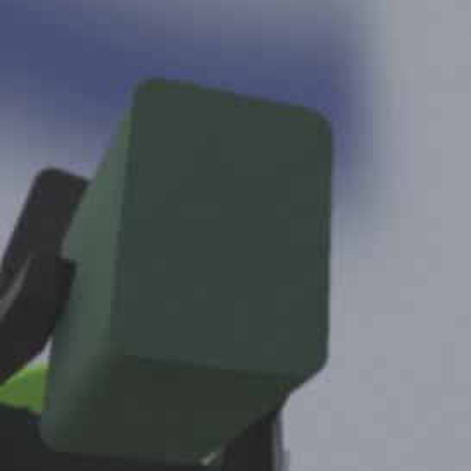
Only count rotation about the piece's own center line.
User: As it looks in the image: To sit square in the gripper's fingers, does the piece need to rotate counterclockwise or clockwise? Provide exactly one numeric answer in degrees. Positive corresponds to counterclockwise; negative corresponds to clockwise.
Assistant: -10.7

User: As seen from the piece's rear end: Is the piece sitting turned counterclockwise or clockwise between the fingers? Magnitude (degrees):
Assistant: 10.7° clockwise

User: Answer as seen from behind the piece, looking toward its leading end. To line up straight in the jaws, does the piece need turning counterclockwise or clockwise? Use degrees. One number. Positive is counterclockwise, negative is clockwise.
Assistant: 10.7

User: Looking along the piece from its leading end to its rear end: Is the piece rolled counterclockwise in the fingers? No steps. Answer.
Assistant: yes
